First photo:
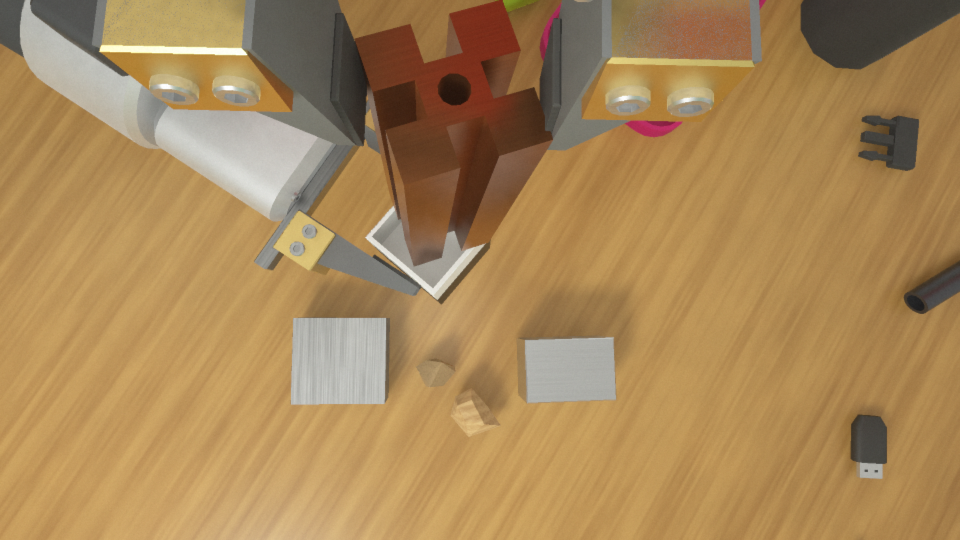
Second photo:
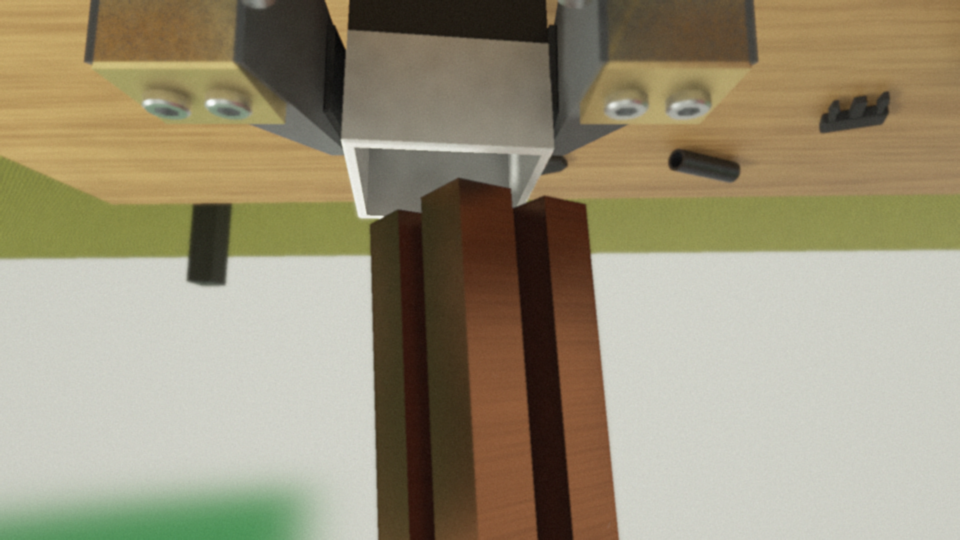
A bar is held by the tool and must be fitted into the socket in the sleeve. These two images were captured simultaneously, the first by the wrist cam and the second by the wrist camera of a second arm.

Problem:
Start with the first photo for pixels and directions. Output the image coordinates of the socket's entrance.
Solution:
(428, 231)
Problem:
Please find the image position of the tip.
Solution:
(439, 217)
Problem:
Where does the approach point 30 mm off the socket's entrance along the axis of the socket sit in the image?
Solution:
(421, 213)
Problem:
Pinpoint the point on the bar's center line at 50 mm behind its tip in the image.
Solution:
(443, 180)
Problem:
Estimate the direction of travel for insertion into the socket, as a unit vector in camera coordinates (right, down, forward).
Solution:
[0.00, 0.14, 0.99]
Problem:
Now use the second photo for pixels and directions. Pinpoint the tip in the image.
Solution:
(475, 214)
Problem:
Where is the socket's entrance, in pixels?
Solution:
(443, 189)
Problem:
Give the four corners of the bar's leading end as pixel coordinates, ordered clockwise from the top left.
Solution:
(369, 223), (458, 177), (586, 203), (487, 239)
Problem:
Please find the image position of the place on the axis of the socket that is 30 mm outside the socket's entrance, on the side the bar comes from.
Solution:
(443, 343)
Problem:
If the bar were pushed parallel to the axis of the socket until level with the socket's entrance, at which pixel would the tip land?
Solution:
(475, 190)
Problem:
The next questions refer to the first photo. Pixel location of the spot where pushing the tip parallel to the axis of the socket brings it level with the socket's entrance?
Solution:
(439, 220)
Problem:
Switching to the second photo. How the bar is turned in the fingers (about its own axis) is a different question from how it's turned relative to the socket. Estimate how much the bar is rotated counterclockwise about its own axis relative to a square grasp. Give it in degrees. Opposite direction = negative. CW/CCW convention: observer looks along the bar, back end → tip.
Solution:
20
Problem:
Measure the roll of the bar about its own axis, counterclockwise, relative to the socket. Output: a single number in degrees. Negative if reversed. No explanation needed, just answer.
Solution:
-31
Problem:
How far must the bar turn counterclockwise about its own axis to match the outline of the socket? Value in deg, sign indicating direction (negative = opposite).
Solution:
31
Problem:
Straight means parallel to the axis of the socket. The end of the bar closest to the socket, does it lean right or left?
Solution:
It leans left.
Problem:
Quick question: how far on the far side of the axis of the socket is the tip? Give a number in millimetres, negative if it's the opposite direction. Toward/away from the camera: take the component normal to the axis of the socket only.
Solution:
1.0
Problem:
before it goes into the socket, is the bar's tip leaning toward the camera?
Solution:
yes
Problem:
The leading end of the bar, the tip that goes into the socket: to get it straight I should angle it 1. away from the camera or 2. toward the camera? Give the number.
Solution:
1
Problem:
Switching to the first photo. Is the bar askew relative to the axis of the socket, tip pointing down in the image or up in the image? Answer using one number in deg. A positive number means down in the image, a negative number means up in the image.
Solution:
0
